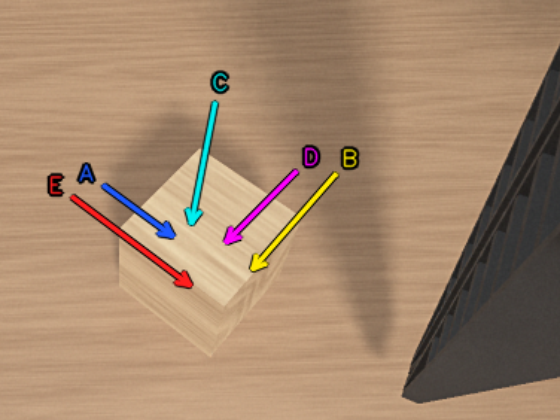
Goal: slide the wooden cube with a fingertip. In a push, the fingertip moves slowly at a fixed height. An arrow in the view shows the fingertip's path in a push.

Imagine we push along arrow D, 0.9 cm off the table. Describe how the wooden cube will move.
It slides along with almost no turn.
